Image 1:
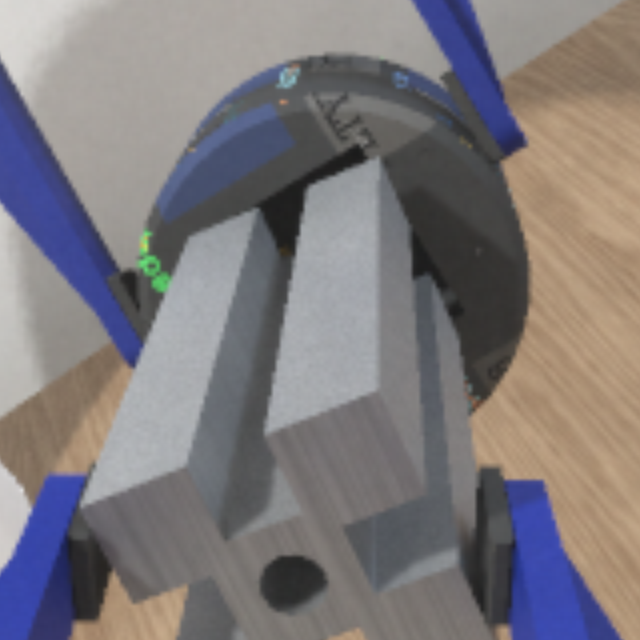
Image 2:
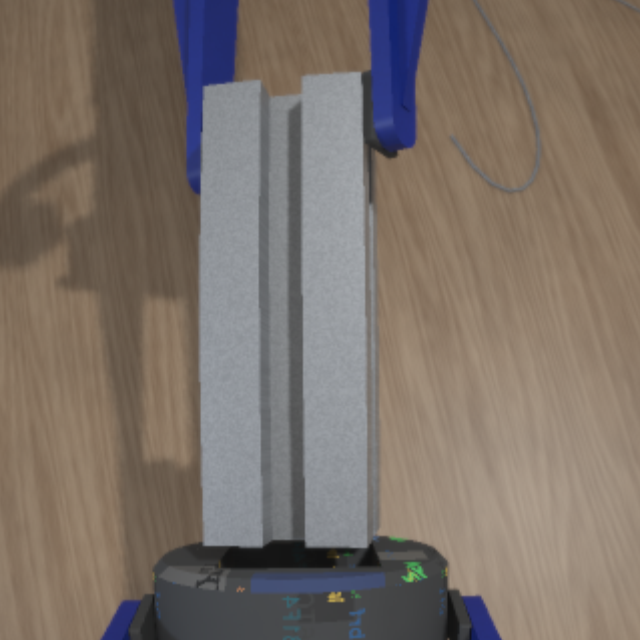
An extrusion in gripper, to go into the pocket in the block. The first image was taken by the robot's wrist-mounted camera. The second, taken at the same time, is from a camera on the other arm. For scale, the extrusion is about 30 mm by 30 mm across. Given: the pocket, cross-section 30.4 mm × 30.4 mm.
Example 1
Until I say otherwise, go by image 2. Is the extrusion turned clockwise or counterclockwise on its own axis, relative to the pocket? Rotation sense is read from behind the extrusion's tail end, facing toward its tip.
Clockwise

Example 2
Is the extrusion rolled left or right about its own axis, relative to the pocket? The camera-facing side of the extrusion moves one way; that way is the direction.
Left

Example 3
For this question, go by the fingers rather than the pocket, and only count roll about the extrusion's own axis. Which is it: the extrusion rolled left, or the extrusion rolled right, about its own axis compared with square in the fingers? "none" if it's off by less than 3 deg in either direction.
Right
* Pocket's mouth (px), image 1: (325, 280)
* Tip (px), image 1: (325, 287)
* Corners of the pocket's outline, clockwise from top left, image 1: (184, 248), (358, 142), (465, 312), (294, 410)
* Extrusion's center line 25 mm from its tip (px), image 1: (318, 347)
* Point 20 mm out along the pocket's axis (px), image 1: (319, 324)
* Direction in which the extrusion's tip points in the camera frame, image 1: [0.01, -0.36, 0.93]
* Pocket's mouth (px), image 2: (299, 553)
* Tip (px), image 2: (298, 535)
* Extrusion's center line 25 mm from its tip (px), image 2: (297, 409)
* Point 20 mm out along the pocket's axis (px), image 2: (297, 453)
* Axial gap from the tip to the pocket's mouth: 3.7 mm
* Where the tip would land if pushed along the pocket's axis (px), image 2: (299, 553)
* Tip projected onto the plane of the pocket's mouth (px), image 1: (325, 280)
